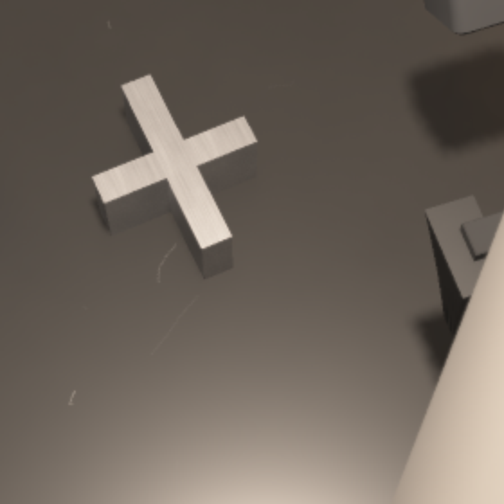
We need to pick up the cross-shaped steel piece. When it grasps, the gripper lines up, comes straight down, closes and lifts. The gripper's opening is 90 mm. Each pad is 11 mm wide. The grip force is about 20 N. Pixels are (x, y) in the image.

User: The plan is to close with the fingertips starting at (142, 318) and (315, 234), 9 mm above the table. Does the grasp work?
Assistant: No
